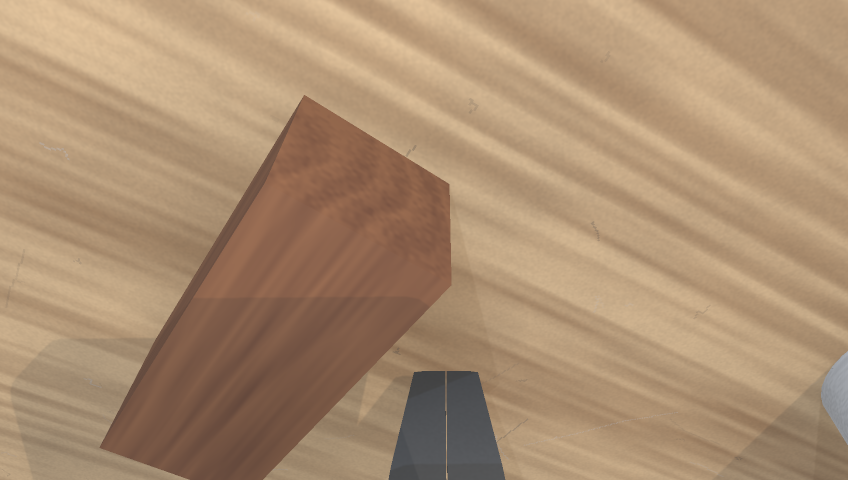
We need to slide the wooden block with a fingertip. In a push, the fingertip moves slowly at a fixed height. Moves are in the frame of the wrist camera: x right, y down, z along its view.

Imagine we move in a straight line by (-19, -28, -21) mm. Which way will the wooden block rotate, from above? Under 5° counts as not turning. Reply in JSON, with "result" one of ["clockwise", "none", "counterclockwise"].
{"result": "counterclockwise"}
